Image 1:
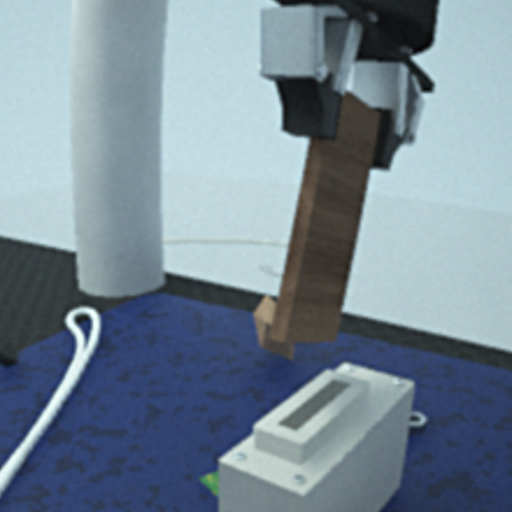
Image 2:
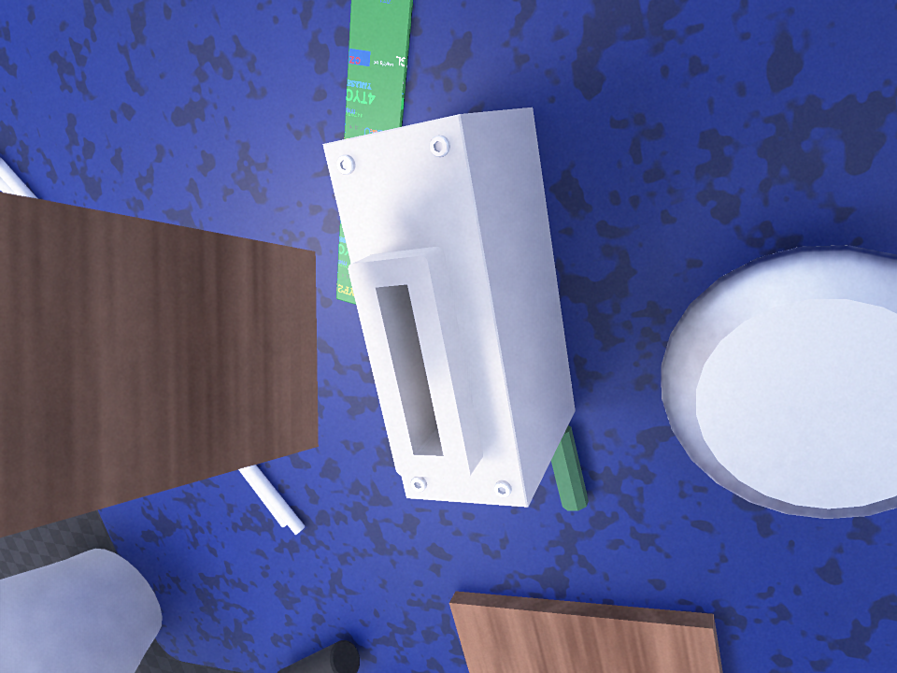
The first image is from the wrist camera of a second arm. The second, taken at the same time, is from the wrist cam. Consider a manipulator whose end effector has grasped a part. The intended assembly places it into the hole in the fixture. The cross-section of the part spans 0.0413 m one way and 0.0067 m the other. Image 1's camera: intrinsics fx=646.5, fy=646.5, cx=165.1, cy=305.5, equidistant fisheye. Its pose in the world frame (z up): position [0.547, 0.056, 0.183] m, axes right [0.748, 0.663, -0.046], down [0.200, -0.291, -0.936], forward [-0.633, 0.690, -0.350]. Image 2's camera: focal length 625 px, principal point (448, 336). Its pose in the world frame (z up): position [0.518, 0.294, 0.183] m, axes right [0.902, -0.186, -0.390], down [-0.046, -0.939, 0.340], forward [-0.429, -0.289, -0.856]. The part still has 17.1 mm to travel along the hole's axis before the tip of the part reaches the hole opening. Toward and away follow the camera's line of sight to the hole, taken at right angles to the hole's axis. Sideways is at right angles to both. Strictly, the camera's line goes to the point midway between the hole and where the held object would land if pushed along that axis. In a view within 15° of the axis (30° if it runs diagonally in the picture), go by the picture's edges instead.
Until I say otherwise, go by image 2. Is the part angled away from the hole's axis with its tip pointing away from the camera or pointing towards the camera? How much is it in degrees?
11° away

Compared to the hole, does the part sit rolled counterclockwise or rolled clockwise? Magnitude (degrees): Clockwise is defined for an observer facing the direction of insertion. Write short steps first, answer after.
Across its tip, its midline runs from (303, 252) to (305, 445)
Matched to the hole, that would run from (299, 252) to (309, 445)
So it's rolled about 2° clockwise
Answer: 2° clockwise

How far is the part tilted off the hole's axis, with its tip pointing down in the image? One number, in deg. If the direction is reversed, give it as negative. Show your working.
Tip at (304, 349)
50 mm back along its center line: (85, 359)
If it were straight, that would be at (102, 471)
The difference has a component of 98.3 px up in the image
At about 7.06 px/mm, that's 98.3 / 7.06 = 13.9 mm
Its back end leans asin(13.9 / 50) = 16° that way, so its tip points down in the image
Answer: 16

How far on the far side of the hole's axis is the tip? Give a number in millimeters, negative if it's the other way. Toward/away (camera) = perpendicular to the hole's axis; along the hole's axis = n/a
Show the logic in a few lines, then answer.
Image 2: tip at (304, 349), hole at (410, 374)
Image 1: tip at (304, 340), hole at (316, 403)
Let g be the gap along the axis, d the offset away from image 2's camera, and s the offset downward in image 2
s ≈ -18.6 mm
In image 2 it looks 13.3 mm out along the axis: 0.59 g + 0.8 d + 0.09 s = 13.3
In image 1 it looks 23.9 mm out along the axis: 0.87 g - 0.49 s = 23.9
Solving: g = 17.0 mm, d = 6.2 mm
Answer: 6.2

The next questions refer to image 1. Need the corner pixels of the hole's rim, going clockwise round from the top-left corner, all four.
(276, 424), (333, 378), (351, 383), (296, 431)

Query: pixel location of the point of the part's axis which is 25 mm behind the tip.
(317, 277)

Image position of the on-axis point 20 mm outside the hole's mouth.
(319, 354)

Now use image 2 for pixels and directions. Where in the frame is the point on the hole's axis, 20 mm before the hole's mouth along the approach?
(367, 412)

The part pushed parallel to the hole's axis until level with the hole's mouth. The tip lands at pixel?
(346, 323)

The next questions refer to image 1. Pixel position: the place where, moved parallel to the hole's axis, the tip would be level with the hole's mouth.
(302, 379)
